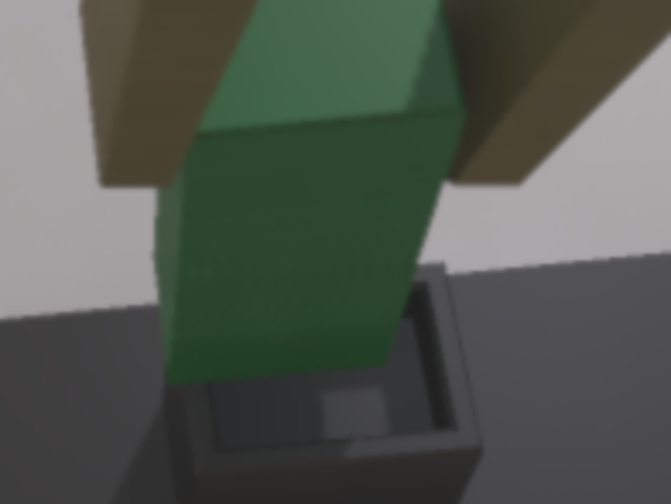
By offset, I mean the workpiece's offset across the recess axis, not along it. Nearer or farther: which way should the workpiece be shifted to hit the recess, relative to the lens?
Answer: Nearer
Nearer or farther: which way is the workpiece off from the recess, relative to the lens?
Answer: Farther
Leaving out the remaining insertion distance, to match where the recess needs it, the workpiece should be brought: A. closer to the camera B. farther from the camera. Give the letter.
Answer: A
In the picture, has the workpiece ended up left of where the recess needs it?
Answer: Yes
